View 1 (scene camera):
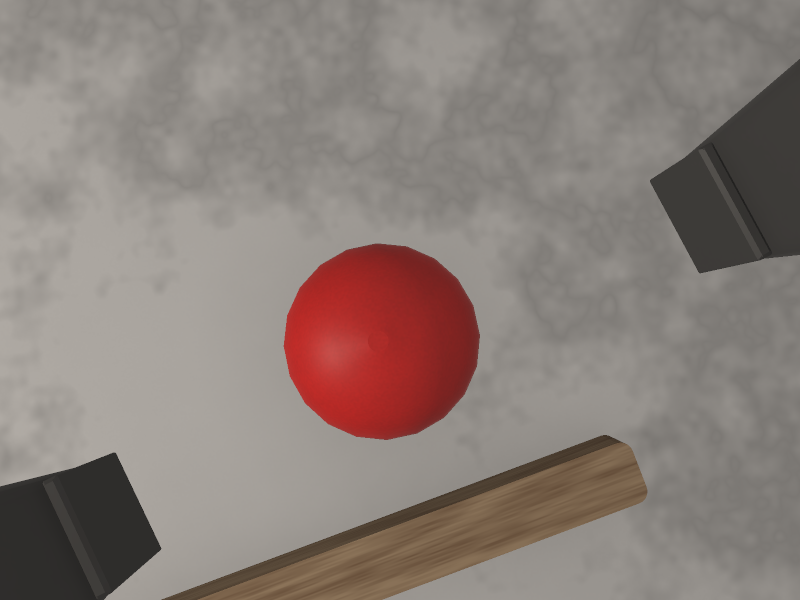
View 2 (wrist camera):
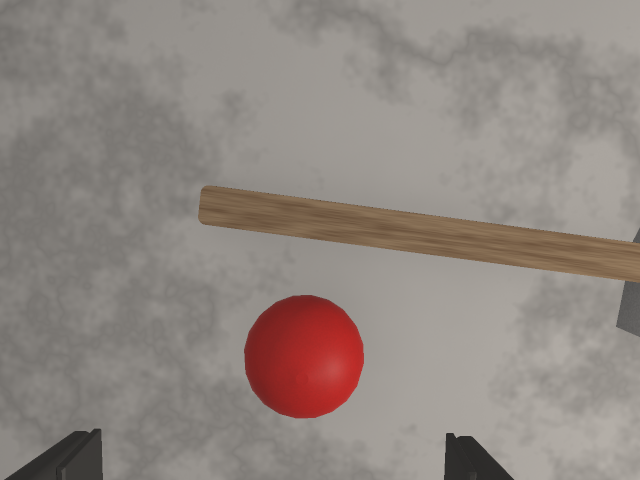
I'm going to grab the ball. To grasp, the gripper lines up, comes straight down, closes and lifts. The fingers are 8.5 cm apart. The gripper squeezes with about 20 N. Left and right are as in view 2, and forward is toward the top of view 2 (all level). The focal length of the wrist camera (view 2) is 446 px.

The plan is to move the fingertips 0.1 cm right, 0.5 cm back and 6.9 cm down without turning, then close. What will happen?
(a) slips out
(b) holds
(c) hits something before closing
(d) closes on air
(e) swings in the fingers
a
